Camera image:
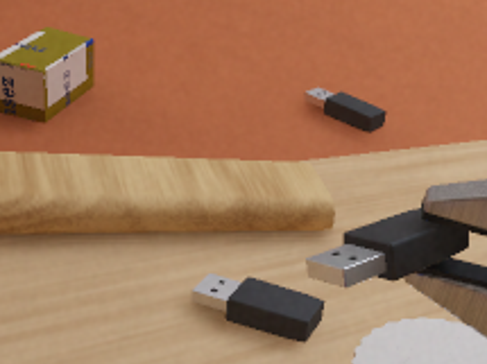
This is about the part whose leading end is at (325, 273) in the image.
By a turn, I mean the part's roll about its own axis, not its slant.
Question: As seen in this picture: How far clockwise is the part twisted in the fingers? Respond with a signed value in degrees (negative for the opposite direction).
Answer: -24.0

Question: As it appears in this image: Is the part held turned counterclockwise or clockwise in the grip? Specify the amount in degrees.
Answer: Counterclockwise, 24.0°

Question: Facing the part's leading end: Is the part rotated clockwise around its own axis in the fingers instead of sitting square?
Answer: No

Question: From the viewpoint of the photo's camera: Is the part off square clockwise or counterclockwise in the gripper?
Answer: Counterclockwise
